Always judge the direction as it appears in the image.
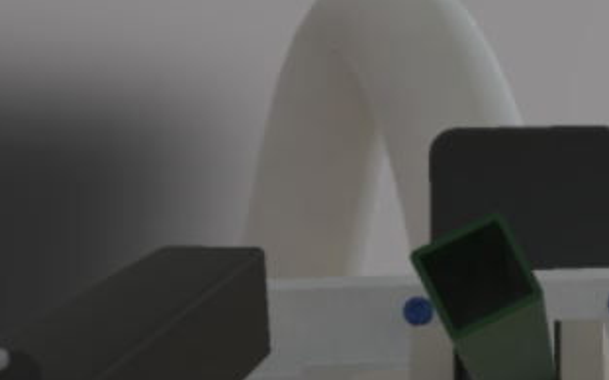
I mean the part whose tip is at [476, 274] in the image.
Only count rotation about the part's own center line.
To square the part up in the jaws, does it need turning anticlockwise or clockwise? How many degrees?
25° clockwise
